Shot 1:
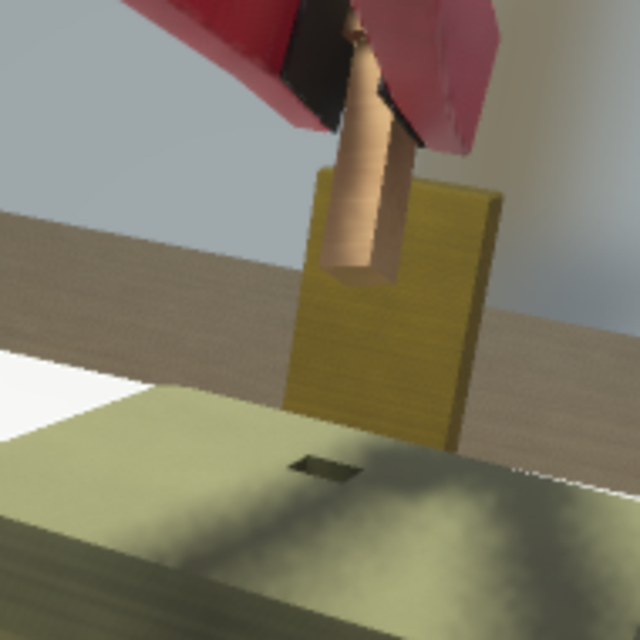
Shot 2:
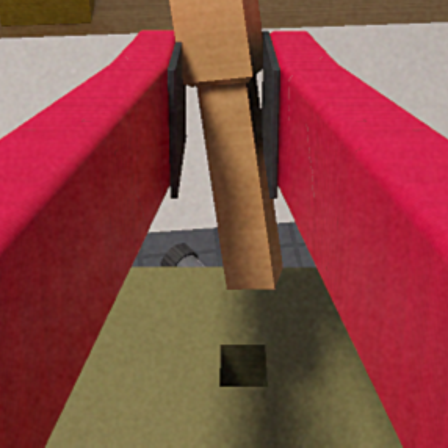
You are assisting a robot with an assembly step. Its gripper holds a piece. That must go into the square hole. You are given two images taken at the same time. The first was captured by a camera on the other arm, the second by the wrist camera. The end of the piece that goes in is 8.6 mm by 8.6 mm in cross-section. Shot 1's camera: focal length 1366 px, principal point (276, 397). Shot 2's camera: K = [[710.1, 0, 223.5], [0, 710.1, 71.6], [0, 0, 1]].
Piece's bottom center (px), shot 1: (357, 276)
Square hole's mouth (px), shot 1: (325, 468)
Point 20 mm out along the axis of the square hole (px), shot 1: (344, 346)
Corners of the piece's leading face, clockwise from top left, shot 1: (318, 267), (369, 265), (395, 285), (346, 286)
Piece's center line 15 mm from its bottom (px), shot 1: (372, 182)
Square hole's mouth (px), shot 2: (243, 365)
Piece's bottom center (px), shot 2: (255, 278)
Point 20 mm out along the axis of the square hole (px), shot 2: (244, 302)
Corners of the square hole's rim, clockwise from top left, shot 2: (219, 344), (265, 344), (267, 386), (219, 386)
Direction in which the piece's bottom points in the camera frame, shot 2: [0.14, 0.98, 0.15]
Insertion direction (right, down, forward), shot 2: [0.00, 0.83, 0.55]
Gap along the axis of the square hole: 31.9 mm
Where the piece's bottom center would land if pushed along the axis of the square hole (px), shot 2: (251, 383)
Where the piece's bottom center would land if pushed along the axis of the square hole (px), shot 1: (325, 477)
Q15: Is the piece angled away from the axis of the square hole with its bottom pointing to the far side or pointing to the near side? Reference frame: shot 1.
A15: Near side
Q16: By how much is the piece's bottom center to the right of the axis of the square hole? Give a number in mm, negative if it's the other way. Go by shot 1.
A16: 0.3
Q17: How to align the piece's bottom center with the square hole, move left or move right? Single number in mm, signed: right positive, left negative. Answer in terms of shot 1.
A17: -0.3
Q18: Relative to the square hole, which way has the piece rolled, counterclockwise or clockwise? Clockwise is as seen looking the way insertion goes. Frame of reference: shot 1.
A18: Clockwise
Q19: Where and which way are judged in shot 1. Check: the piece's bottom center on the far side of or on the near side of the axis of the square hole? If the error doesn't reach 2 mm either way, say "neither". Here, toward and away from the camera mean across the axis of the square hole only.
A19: Near side
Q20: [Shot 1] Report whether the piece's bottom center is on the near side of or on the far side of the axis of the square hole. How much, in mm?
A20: 4.5 mm to the near side
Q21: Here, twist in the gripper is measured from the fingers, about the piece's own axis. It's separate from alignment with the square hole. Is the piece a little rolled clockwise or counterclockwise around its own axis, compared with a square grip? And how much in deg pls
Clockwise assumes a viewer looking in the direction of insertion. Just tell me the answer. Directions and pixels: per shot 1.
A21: 15° clockwise
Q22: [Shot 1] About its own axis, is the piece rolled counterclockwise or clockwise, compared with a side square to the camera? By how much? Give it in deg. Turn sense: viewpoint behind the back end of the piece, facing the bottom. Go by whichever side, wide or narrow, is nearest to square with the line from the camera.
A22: Unclear from this view: probably between 35° clockwise and 7° clockwise. I'd look again from closer, or from another side.
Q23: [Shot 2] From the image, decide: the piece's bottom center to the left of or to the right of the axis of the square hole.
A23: Right
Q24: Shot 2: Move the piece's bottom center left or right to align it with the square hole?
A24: Left
